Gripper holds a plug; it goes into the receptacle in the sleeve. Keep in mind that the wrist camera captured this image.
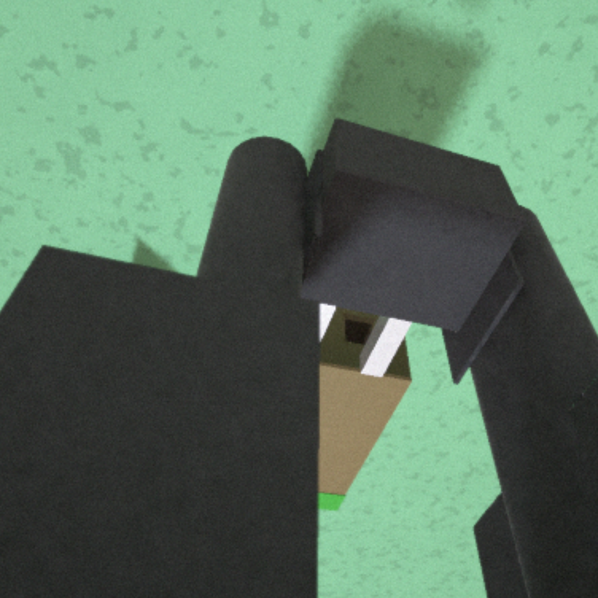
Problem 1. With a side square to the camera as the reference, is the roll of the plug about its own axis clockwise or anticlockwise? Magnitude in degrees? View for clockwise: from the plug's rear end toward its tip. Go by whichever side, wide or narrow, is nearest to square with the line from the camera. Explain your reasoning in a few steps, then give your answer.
Across its tip, its midline runs from [288, 351] to [380, 368]
Square to the camera, that would run from [292, 337] to [379, 381]
So it's rolled about 21° anticlockwise
=> 21 deg anticlockwise
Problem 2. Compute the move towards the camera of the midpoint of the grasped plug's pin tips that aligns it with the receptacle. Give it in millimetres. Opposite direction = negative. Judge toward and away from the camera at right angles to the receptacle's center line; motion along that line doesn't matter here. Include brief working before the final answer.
Tip at [335, 359], receptacle at [329, 323]
Gap along the axis ≈ 5.4 mm
Pushed straight in, it lands at [325, 381]
Its miss has a component of 53.5 px nearer to the camera
Scale that way ≈ 4.35 px/mm
Offset = 53.5 / 4.35 = 12.3 mm
=> -12.3
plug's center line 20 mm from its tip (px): [379, 269]
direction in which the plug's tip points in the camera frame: [-0.35, 0.81, 0.48]
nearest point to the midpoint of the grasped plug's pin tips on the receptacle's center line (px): [338, 303]
